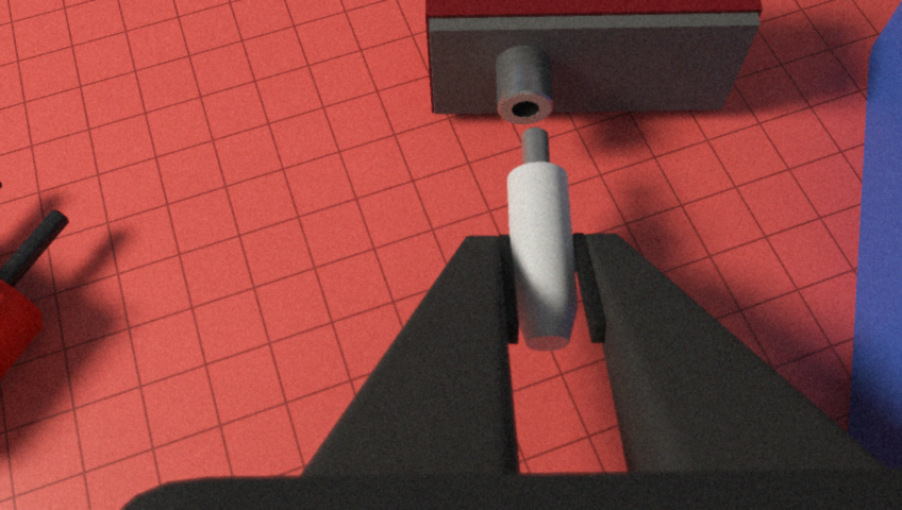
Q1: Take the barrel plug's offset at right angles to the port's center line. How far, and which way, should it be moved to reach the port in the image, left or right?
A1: 1.6 mm left

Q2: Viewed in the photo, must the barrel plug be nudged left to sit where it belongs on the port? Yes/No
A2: Yes

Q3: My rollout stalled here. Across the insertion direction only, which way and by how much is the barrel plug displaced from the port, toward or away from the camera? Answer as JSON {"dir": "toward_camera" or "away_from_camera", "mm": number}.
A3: {"dir": "toward_camera", "mm": 0.7}

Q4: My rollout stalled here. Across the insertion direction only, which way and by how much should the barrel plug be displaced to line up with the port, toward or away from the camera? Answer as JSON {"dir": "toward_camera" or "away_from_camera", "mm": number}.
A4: {"dir": "away_from_camera", "mm": 0.7}

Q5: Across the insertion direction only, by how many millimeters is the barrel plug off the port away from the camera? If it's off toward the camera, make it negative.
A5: -0.7 mm
